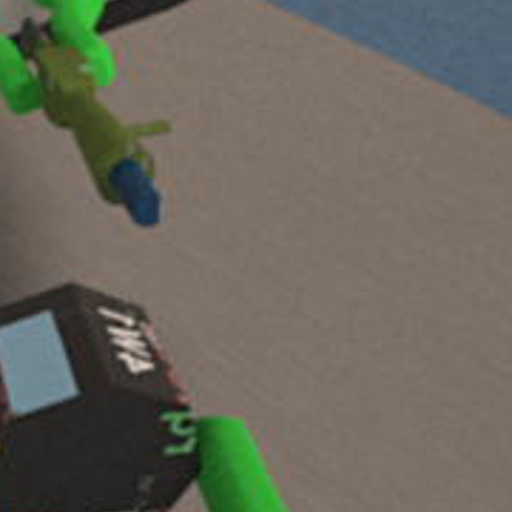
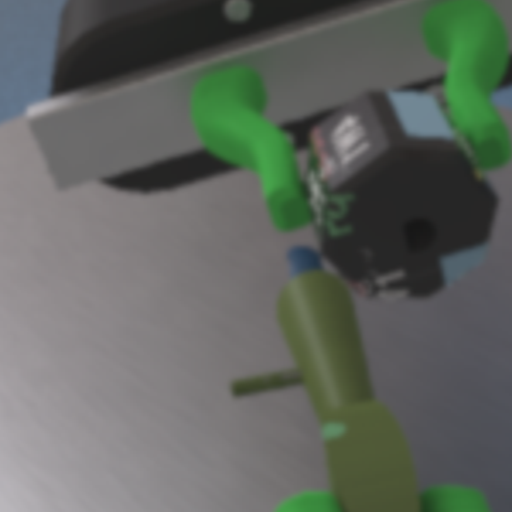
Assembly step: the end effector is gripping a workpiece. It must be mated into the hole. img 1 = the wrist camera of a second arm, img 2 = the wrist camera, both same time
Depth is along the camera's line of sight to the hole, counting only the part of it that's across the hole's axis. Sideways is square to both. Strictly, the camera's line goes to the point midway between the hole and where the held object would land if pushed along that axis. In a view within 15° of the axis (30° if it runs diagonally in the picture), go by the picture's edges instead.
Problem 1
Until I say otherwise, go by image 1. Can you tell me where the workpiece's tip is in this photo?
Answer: (150, 211)
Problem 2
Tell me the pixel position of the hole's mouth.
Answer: (48, 372)
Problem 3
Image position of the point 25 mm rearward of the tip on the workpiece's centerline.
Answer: (98, 134)
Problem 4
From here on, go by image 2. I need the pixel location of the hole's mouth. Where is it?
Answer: (417, 235)
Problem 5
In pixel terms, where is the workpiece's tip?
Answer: (299, 262)
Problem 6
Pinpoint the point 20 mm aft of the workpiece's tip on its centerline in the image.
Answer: (327, 349)
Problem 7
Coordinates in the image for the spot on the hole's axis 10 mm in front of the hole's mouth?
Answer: (431, 271)
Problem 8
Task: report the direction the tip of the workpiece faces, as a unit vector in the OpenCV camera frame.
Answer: [0.00, -0.45, 0.89]
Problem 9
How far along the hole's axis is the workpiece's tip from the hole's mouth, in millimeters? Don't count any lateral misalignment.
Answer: 18.4 mm
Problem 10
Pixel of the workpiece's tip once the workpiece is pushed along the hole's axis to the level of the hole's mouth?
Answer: (284, 193)
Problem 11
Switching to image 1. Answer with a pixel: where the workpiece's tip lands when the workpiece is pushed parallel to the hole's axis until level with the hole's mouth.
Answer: (190, 282)
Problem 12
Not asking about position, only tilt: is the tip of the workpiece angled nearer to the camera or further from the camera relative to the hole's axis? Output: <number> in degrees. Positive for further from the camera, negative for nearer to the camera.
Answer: +2
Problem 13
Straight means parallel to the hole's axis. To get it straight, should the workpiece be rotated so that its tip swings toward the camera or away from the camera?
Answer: Toward the camera
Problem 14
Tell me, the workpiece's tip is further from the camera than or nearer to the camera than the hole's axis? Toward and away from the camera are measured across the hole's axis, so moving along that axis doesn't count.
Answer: Nearer
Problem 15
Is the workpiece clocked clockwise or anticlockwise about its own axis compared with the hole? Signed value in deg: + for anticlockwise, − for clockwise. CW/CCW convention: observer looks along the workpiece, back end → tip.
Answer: -8
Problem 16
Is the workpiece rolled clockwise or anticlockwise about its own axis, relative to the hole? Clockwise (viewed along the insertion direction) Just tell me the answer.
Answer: Clockwise
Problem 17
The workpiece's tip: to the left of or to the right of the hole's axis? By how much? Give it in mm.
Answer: 21.9 mm right
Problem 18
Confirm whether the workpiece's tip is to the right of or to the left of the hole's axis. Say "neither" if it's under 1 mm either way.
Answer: Right
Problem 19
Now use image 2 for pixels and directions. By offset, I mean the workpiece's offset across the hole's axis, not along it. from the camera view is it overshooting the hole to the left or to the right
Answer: to the left
